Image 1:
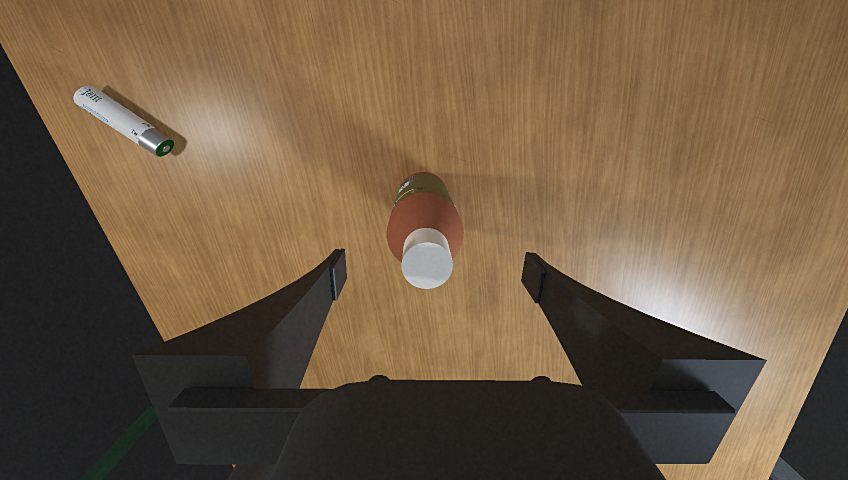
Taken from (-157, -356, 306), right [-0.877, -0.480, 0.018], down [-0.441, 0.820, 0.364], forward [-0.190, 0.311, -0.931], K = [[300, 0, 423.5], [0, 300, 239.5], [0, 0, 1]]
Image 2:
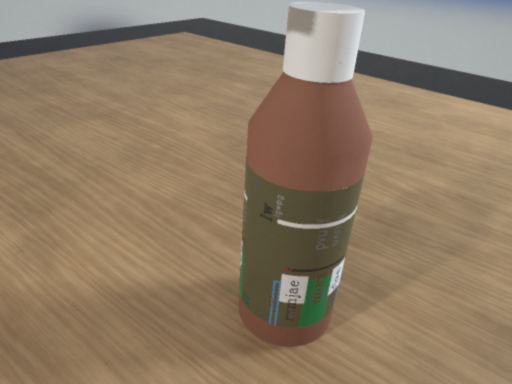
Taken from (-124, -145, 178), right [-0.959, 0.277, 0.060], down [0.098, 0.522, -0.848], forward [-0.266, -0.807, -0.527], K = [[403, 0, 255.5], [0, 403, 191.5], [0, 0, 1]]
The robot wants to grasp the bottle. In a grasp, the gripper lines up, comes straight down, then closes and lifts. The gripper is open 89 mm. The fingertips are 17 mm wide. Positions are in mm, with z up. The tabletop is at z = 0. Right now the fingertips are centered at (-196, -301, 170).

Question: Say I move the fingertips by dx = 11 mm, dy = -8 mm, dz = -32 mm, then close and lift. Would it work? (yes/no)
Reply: no

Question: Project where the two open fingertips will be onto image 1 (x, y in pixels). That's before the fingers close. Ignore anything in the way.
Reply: (346, 220) and (497, 223)

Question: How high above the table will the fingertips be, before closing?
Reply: 138 mm

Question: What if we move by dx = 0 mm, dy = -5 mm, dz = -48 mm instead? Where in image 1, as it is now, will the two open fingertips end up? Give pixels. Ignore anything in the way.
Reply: (365, 225) and (503, 228)

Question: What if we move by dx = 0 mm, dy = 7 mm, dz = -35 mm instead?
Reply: (354, 248) and (498, 250)
